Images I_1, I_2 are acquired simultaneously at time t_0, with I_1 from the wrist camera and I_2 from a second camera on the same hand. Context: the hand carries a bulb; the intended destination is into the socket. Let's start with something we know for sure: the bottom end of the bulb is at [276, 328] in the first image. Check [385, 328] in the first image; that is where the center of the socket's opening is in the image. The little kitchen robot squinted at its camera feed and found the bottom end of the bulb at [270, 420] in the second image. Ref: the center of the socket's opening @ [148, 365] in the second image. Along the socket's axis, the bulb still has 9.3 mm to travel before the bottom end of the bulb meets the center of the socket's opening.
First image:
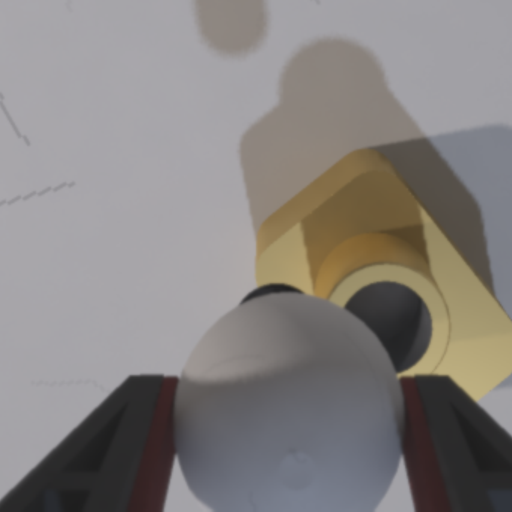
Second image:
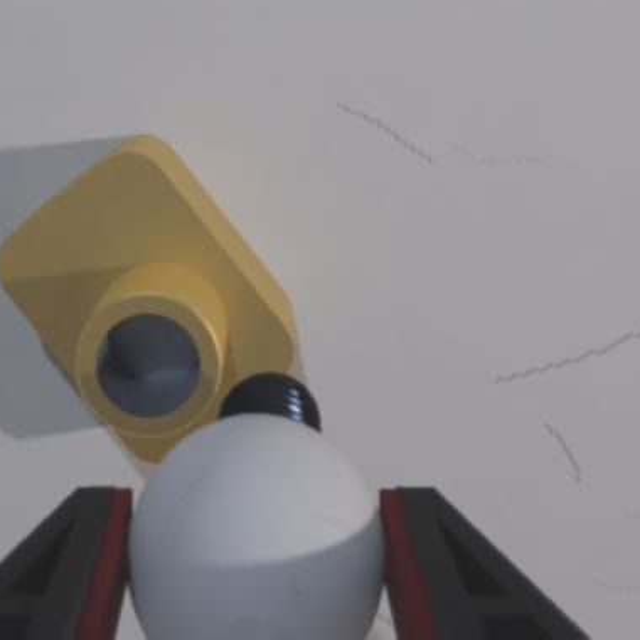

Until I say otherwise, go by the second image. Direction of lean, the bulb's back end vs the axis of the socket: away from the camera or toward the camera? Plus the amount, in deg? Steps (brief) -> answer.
If it were straight, the bulb would be seen about 22° from end-on
It's seen about 25° from end-on
Its back end leans 25 - 22 = 3° away from the camera, so its leading end points toward the camera
So: away, 3°

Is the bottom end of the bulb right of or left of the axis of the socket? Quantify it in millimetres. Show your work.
Leading end at [270, 420], socket at [148, 365]
Gap along the axis ≈ 9.3 mm
Pushed straight in, it lands at [270, 393]
Its miss has a component of 125.8 px right
Scale that way ≈ 7.04 px/mm
Offset = 125.8 / 7.04 = 17.9 mm
So: right, 17.9 mm

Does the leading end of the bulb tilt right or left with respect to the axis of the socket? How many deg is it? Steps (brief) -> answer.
Leading end at [270, 420]
30 mm back along its center line: [256, 549]
If it were straight, that would be at [267, 536]
The difference has a component of 9.0 px left
At about 9.47 px/mm, that's 9.0 / 9.47 = 1.0 mm
Its back end leans asin(1.0 / 30) = 2° that way, so its leading end points right
So: right, 2°

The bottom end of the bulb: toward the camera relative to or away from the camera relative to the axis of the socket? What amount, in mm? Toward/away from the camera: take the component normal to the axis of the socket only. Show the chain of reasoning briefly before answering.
The second image: leading end at [270, 420], socket at [148, 365]
The first image: leading end at [276, 328], socket at [385, 328]
Let g be the gap along the axis, d the offset away from the second image's camera, and s the offset to the right in the second image
s ≈ 17.9 mm
In the second image it looks 1.5 mm out along the axis: 0.36 g + 0.92 d - 0.14 s = 1.5
In the first image it looks -4.7 mm out along the axis: 0.38 g - 0.82 d - 0.42 s = -4.7
Solving: g = 9.1 mm, d = 0.8 mm
So: away, 0.8 mm
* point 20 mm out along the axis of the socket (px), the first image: [403, 384]
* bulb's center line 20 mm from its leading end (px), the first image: [283, 380]
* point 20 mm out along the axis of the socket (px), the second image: [128, 423]
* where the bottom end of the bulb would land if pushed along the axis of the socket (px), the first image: [275, 305]

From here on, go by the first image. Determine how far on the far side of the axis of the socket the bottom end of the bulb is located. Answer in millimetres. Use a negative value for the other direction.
-6.7

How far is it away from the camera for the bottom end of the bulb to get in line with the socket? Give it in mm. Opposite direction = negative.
6.7
